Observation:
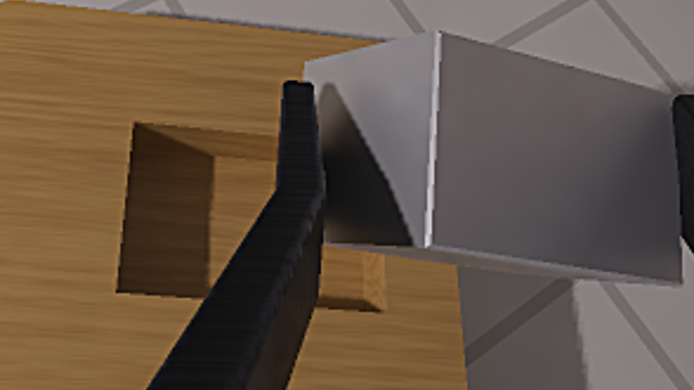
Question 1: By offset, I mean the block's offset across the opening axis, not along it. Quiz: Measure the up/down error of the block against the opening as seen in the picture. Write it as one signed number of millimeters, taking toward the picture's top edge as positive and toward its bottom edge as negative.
-2 mm
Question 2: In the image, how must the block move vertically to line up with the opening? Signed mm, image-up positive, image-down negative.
+2 mm
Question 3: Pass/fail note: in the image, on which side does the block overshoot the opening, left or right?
Right
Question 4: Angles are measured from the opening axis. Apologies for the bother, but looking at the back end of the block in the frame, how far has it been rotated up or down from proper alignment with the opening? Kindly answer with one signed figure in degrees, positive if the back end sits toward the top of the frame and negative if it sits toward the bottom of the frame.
-15.2°
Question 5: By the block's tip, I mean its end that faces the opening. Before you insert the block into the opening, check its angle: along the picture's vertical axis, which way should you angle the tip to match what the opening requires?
Down
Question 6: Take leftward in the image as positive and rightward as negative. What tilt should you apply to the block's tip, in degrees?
-17.8°
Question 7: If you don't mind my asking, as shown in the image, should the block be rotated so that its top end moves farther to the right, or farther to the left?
Its top end should move 17.8° farther to the left.
